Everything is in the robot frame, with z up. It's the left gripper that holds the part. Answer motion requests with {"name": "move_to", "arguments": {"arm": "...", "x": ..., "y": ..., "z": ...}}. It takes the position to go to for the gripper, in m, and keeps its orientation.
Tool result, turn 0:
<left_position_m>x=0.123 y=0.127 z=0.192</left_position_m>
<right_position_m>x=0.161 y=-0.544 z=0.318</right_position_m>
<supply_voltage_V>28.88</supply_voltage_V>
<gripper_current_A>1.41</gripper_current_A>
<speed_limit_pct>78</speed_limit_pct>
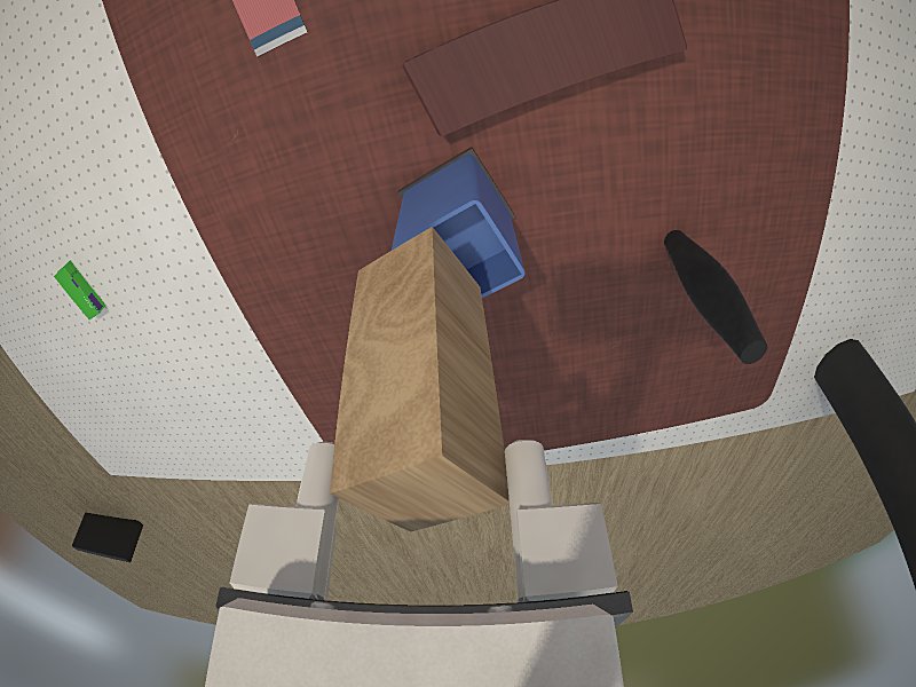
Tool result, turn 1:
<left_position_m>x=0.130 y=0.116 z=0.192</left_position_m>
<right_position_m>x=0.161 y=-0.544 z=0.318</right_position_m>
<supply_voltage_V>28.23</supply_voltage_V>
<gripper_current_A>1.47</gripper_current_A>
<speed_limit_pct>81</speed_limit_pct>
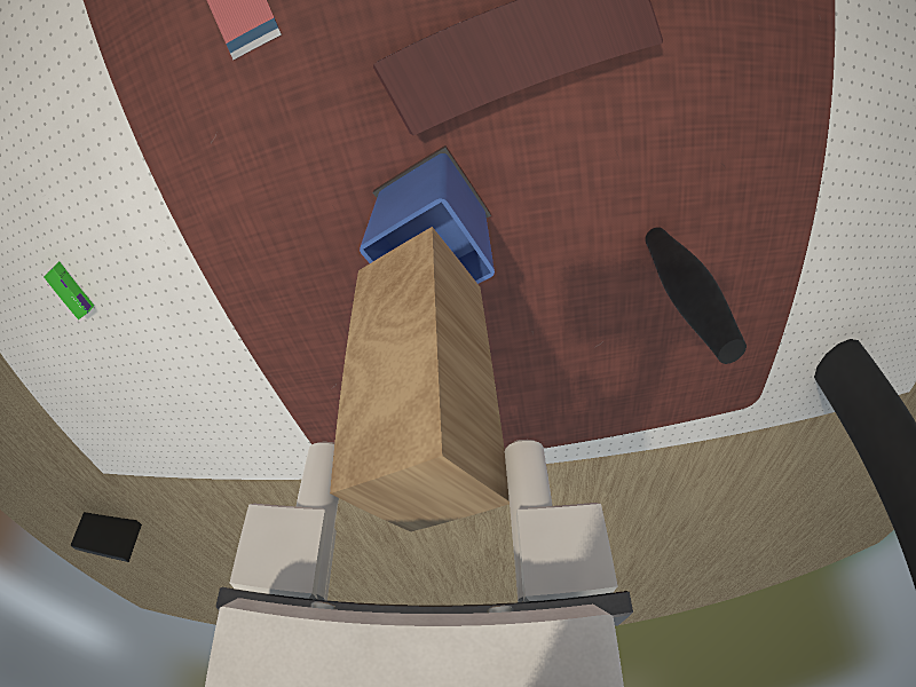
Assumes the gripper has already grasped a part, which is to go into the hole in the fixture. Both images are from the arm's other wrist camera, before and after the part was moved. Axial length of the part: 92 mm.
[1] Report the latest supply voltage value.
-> 28.23 V
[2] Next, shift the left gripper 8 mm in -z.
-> {"name": "move_to", "arguments": {"arm": "left", "x": 0.130, "y": 0.116, "z": 0.184}}
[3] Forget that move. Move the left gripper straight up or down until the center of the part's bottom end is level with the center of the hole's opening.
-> {"name": "move_to", "arguments": {"arm": "left", "x": 0.130, "y": 0.116, "z": 0.176}}
